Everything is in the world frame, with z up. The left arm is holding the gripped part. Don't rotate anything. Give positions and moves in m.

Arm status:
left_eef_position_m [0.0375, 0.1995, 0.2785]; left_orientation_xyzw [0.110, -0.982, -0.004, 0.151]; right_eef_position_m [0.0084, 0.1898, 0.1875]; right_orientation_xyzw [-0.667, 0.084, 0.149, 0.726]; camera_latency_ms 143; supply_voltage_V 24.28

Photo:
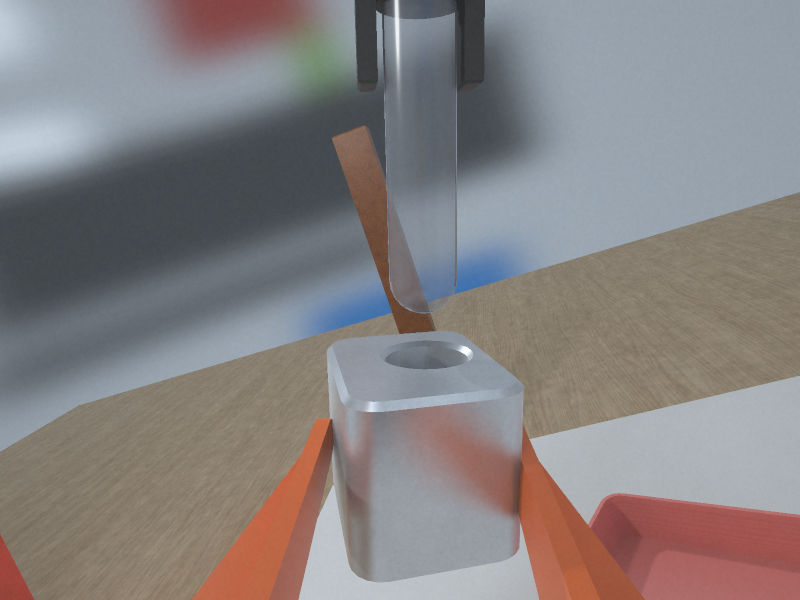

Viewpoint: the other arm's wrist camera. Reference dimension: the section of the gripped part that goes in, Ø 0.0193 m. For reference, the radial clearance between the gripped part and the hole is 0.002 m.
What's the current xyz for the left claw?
[0.0375, 0.1995, 0.2785]
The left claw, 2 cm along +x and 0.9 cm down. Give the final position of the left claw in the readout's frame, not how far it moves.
[0.0575, 0.1995, 0.2695]
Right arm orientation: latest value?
[-0.667, 0.084, 0.149, 0.726]
